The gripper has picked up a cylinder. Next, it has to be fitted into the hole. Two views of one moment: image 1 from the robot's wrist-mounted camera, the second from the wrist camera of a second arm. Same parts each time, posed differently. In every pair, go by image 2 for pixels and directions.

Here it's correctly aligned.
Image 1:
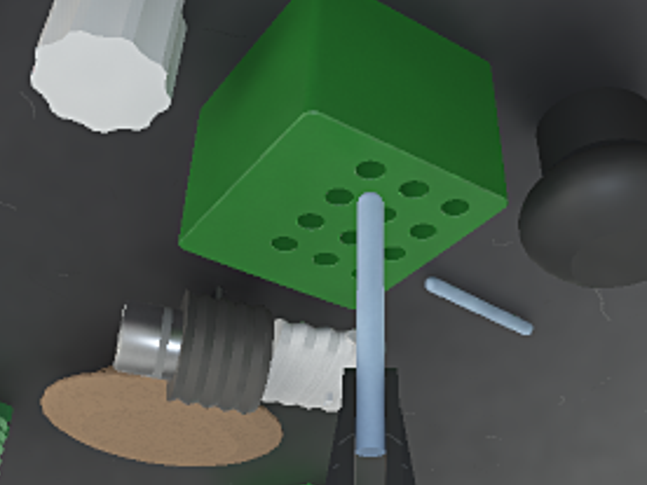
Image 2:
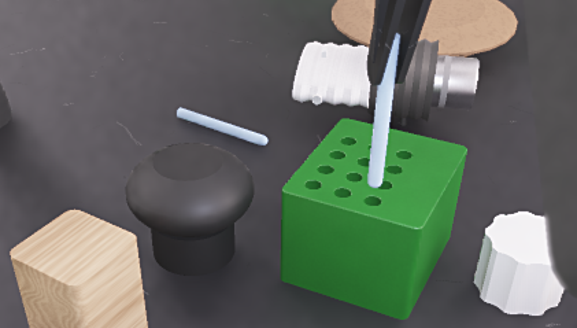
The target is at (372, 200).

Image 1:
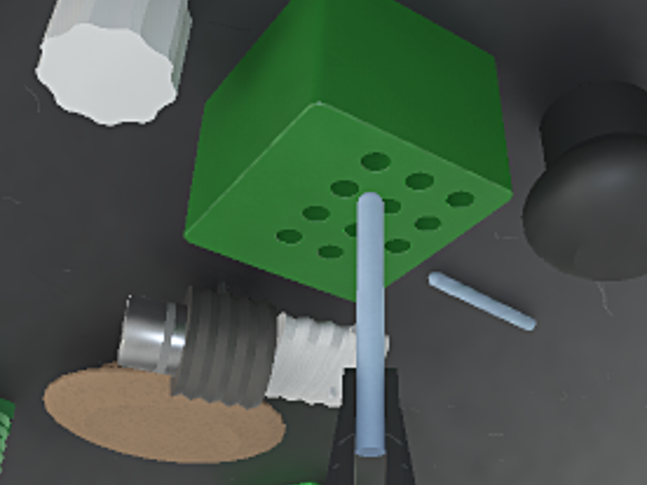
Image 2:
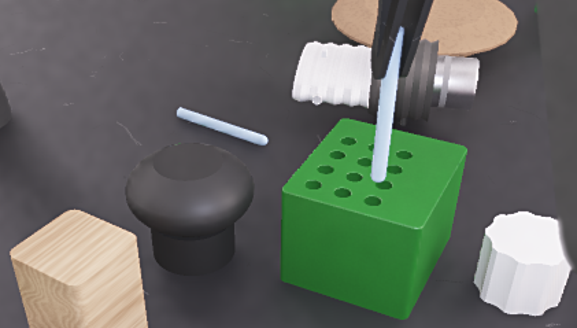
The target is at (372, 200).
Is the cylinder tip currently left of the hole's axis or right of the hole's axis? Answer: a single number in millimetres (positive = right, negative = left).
0.9

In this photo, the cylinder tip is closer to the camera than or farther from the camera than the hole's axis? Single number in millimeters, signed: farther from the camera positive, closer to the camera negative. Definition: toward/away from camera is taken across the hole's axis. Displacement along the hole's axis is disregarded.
0.8

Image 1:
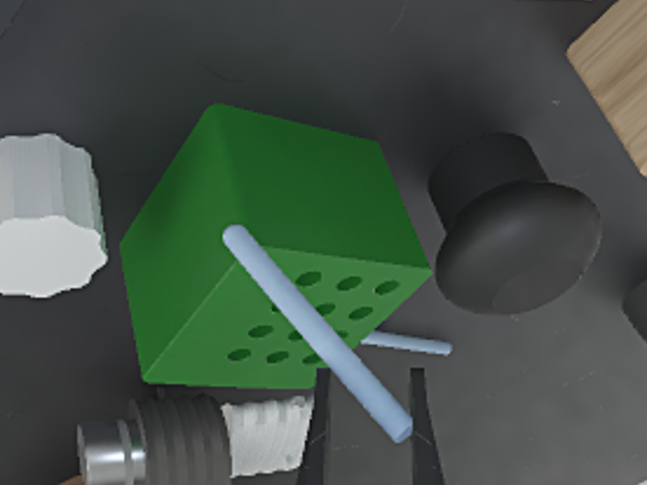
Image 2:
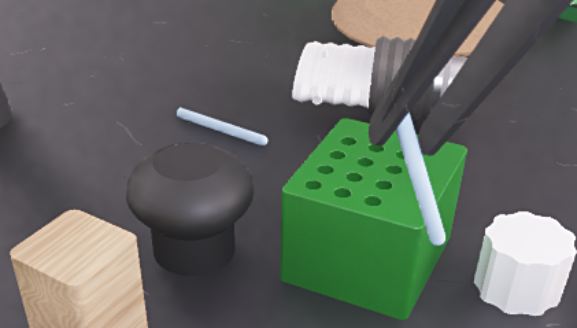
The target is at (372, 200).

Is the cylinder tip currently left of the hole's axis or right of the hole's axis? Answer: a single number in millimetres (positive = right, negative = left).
22.2

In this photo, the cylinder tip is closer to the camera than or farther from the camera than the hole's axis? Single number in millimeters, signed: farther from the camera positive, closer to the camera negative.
-18.2

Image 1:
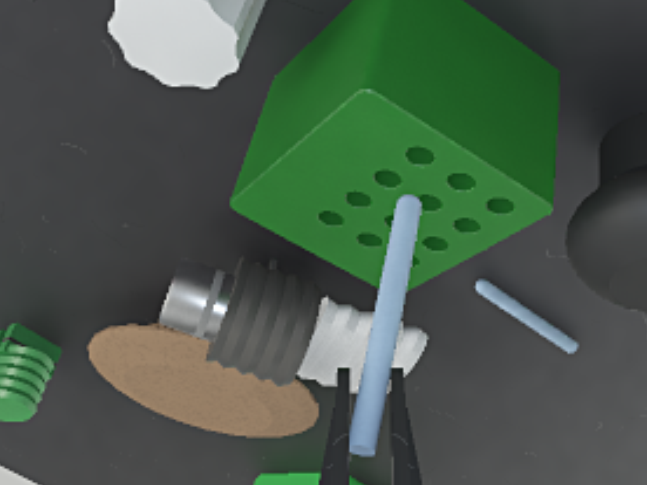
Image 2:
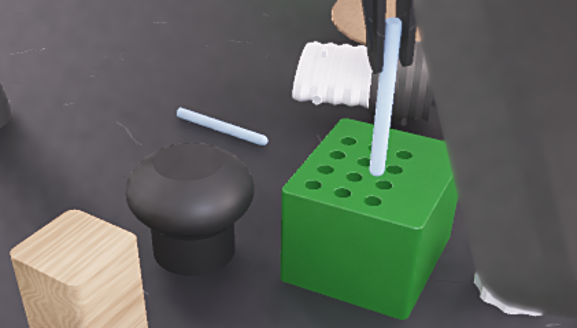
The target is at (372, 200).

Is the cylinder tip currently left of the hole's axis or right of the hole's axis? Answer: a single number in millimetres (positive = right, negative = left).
0.2

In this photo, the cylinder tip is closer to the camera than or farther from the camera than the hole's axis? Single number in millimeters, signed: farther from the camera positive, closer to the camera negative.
0.2

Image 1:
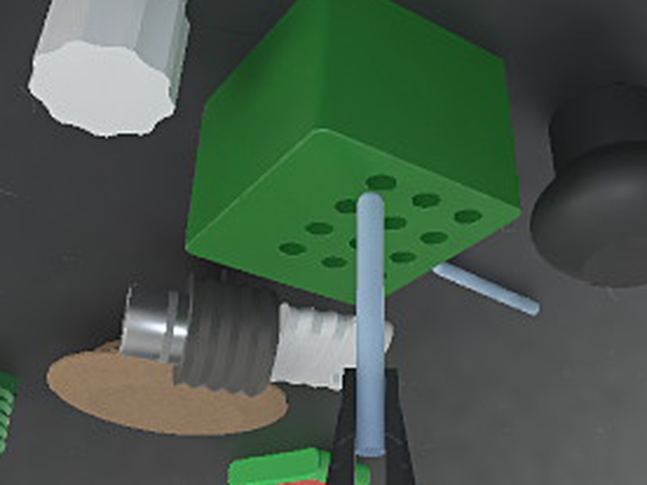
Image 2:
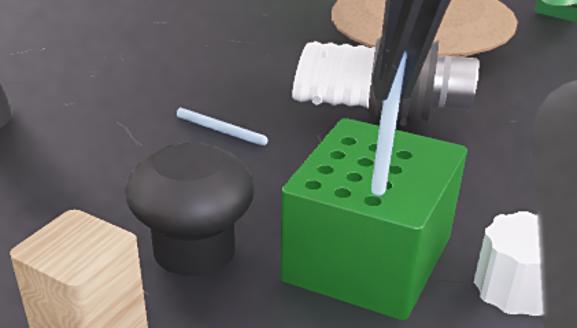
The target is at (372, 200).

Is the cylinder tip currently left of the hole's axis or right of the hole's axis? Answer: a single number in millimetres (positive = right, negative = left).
1.3

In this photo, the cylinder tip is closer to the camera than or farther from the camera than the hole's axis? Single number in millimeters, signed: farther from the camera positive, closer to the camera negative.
2.4
